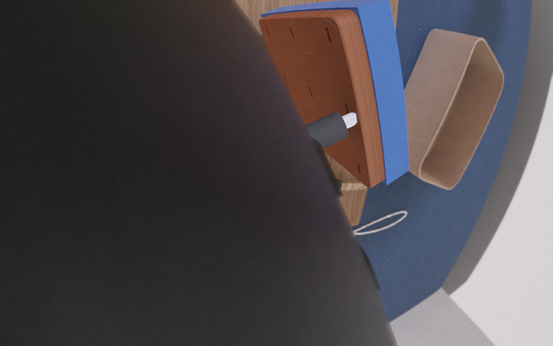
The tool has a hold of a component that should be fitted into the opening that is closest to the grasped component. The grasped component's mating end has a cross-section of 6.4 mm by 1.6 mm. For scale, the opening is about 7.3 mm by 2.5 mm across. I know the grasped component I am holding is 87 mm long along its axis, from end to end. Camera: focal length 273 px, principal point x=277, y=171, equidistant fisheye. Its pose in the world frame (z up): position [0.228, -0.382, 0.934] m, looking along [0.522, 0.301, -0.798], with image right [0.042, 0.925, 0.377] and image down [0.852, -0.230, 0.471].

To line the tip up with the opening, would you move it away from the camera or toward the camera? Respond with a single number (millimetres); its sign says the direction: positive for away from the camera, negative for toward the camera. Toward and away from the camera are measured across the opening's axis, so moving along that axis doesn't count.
+4.9

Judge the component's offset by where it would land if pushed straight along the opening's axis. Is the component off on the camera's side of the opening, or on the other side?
the camera's side

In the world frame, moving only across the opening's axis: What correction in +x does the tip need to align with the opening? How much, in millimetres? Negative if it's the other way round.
-1.5

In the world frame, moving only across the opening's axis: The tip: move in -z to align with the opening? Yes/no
Yes

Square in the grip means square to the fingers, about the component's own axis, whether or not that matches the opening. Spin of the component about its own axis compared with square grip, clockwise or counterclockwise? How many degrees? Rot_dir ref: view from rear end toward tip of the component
Hard to tell from this view: somewhere between 31 degrees clockwise and 5 degrees counterclockwise. A closer look or another angle would help.

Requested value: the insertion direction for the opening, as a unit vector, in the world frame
[-0.30, 0.95, 0.00]

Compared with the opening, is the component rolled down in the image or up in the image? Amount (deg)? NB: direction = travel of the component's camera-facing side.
Unclear from this view: somewhere between 2 degrees up and 34 degrees down. A closer look or another angle would help.

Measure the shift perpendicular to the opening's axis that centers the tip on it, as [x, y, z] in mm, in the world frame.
[-1.5, -0.5, -6.9]

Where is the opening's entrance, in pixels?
x=347, y=110

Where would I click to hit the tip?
x=355, y=117

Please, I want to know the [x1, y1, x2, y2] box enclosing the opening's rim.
[344, 103, 349, 117]

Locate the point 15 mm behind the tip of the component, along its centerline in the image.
x=329, y=129

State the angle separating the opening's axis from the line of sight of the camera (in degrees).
64 degrees

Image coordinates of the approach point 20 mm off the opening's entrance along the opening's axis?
x=313, y=127

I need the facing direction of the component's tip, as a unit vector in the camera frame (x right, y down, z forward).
[0.89, -0.44, 0.10]

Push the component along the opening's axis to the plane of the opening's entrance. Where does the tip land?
x=355, y=117

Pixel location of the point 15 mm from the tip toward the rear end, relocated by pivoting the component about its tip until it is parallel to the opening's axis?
x=330, y=130
